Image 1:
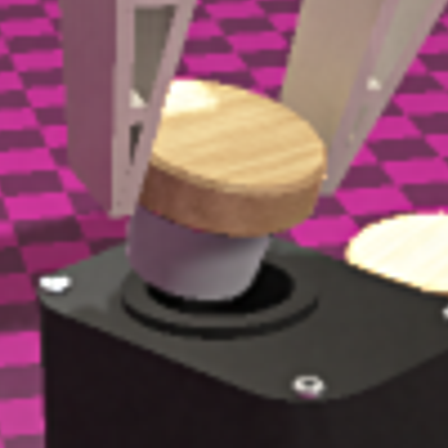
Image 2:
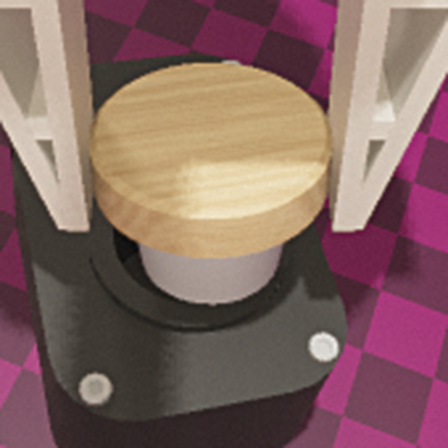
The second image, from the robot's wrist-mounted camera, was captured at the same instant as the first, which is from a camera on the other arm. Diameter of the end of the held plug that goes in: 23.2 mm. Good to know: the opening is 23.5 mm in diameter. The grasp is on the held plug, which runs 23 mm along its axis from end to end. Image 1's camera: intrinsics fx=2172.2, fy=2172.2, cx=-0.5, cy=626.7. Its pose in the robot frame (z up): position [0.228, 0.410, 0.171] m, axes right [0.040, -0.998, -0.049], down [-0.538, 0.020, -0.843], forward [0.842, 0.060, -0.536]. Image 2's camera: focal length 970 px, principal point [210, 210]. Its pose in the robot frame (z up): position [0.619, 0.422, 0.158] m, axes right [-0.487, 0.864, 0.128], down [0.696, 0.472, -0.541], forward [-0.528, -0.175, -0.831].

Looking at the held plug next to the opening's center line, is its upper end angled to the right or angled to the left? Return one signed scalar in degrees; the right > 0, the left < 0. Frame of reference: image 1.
13.3
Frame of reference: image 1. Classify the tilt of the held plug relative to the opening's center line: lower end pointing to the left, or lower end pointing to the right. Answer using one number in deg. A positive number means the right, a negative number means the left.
-13.3
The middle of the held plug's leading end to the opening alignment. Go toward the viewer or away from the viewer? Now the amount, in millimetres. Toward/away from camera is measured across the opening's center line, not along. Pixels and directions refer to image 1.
2.3 mm toward
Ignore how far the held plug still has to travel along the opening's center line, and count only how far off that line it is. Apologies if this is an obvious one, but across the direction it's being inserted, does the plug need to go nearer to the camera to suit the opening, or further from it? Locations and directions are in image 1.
nearer
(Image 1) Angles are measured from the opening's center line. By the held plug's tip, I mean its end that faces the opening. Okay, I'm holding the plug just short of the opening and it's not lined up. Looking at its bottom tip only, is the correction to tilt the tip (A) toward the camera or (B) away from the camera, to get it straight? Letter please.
A
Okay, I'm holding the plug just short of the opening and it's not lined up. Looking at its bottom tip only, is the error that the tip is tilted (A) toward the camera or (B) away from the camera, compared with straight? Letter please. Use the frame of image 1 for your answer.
B
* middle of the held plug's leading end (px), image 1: [189, 263]
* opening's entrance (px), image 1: [220, 285]
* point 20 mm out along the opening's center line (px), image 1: [220, 163]
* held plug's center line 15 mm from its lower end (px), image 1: [211, 180]
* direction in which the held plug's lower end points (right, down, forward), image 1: [-0.17, 0.74, 0.65]
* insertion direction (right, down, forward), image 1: [0.05, 0.84, 0.54]
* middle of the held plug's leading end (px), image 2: [210, 252]
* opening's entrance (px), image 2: [189, 235]
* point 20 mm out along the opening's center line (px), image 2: [205, 158]
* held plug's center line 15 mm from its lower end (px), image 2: [210, 176]
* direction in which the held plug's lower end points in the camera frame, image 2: [0.00, 0.73, 0.69]
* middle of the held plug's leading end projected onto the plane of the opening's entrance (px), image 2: [208, 261]
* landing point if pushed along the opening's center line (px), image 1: [189, 280]
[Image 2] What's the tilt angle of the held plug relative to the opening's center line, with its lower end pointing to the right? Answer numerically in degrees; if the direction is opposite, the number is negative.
9.6
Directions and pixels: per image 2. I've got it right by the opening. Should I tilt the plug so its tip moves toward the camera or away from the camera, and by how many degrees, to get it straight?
Tip away from the camera, 12.3°
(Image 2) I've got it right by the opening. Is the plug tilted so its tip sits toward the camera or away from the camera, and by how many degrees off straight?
Tip toward the camera, 12.3°
